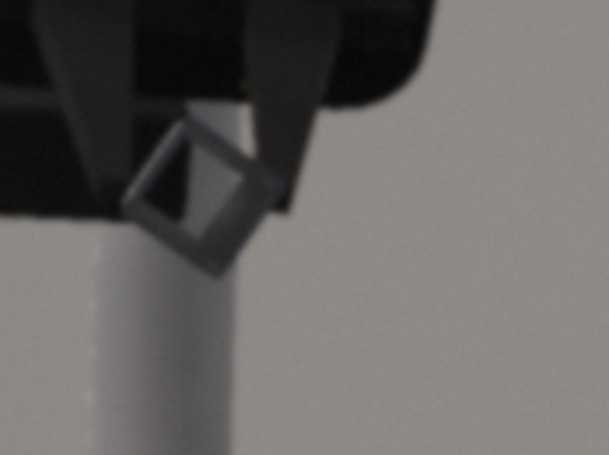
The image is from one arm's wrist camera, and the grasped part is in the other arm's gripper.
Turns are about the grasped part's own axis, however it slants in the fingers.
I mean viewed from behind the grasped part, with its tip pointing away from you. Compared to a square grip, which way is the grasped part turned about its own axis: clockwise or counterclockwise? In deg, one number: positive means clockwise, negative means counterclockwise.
-31.5
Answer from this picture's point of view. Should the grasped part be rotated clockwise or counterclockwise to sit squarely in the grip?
Counterclockwise
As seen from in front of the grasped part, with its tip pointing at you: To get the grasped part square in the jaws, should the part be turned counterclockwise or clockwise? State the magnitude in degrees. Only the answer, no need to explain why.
31.5 degrees counterclockwise
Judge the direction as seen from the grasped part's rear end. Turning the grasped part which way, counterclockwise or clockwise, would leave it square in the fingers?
Clockwise
